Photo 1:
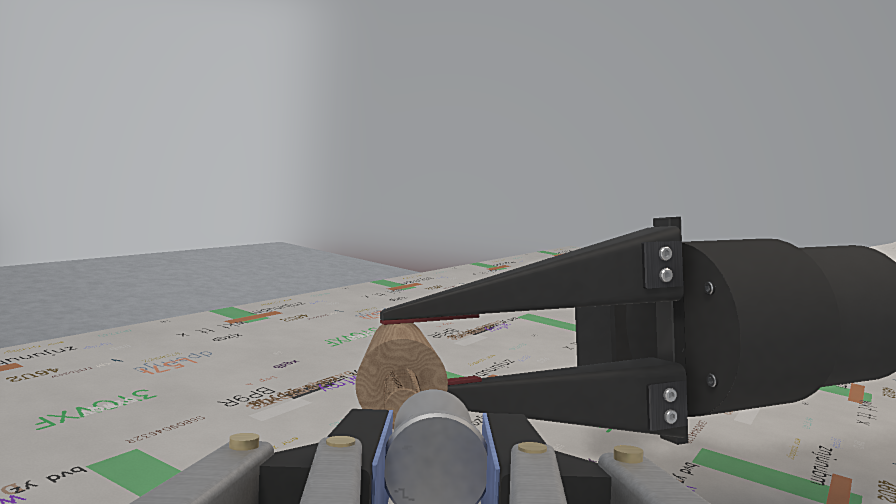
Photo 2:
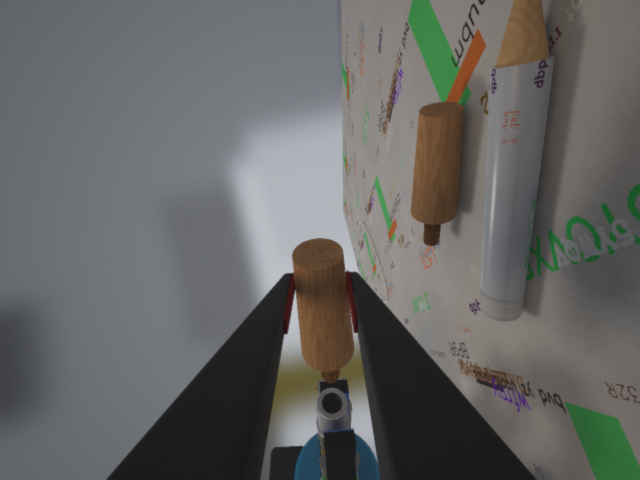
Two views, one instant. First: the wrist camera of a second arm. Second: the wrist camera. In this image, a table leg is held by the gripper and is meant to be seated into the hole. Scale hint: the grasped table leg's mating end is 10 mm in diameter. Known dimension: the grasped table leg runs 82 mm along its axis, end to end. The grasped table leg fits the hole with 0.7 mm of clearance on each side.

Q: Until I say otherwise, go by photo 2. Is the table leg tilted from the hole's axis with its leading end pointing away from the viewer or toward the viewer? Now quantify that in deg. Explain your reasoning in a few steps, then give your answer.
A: If it were straight, the table leg would be seen about 28° from end-on
It's seen about 31° from end-on
Its back end leans 31 - 28 = 3° away from the viewer, so its leading end points toward the viewer
=> 3° toward
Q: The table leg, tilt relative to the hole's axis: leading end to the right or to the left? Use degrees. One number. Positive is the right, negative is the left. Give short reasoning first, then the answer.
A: Leading end at x=330, y=374
50 mm back along its center line: x=323, y=310
If it were straight, that would be at x=328, y=314
The difference has a component of 4.5 px to the left
At about 2.31 px/mm, that's 4.5 / 2.31 = 1.9 mm
Its back end leans asin(1.9 / 50) = 2° that way, so its leading end points to the right
=> 2
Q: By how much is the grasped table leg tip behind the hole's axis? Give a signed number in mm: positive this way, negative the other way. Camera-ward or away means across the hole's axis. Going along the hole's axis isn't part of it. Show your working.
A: Photo 2: leading end at x=330, y=374, hole at x=332, y=402
Photo 1: leading end at x=404, y=408, hole at x=432, y=427
Let g be the gap along the axis, d the offset away from photo 2's camera, and s the offset to the right in photo 2
s ≈ -0.2 mm
In photo 2 it looks 13.5 mm out along the axis: 0.41 g + 0.91 d = 13.5
In photo 1 it looks -6.6 mm across the axis (right is positive): -1.0 d - 0.06 s = -6.6
Solving: g = 18.3 mm, d = 6.6 mm
=> 6.6
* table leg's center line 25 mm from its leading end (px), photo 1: x=401, y=383
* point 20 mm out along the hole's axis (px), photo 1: x=431, y=406
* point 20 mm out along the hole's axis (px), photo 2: x=331, y=384
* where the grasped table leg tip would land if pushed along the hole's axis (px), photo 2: x=331, y=390
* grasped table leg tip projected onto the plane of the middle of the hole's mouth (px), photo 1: x=402, y=428
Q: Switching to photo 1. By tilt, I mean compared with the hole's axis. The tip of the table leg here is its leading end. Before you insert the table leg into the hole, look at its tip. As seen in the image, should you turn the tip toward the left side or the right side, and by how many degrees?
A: The left side, 2 degrees
